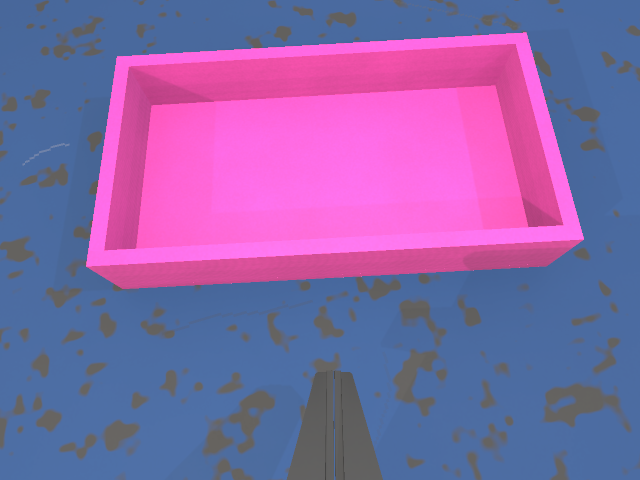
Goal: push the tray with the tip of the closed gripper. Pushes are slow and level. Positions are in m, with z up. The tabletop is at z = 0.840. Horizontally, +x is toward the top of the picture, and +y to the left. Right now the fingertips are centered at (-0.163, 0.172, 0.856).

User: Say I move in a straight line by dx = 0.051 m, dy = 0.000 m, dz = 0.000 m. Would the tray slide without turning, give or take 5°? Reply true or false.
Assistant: true

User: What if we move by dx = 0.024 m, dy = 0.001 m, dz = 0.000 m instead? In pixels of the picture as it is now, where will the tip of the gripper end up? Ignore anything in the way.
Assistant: (329, 281)
